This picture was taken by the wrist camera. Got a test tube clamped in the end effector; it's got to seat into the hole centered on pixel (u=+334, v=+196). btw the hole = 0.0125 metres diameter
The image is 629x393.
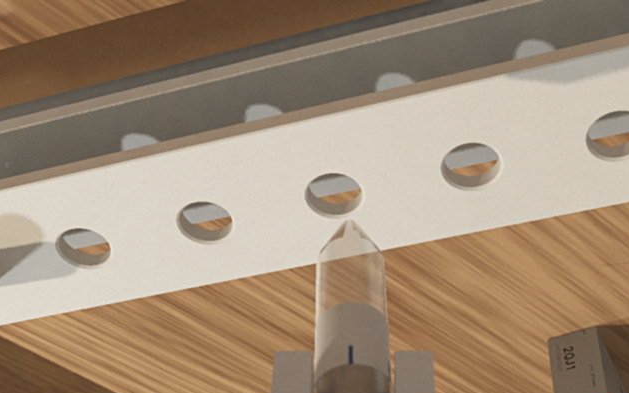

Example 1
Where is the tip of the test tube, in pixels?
[349, 225]
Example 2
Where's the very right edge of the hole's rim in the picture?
[362, 198]
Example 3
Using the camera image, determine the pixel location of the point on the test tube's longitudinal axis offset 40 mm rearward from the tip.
[353, 386]
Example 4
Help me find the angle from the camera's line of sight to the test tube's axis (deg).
38°
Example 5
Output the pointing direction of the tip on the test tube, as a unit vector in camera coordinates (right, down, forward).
[-0.03, -0.67, 0.74]
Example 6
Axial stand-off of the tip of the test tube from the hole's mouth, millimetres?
37 mm
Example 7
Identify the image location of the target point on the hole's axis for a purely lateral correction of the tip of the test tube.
[325, 316]
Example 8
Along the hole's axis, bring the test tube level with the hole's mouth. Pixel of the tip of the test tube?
[356, 106]
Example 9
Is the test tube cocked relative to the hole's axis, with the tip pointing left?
Yes
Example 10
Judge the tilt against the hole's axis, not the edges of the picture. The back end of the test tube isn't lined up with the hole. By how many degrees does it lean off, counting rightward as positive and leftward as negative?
+3°
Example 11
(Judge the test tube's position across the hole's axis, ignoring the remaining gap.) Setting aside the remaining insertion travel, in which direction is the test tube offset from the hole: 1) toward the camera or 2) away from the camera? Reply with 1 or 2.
1
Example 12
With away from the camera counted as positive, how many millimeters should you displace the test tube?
25 mm
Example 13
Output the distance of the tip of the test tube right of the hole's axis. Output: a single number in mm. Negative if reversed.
3
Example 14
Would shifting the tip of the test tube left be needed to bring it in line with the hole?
Yes
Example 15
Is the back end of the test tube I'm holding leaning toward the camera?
Yes.
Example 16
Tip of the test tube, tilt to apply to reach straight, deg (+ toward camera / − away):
5°
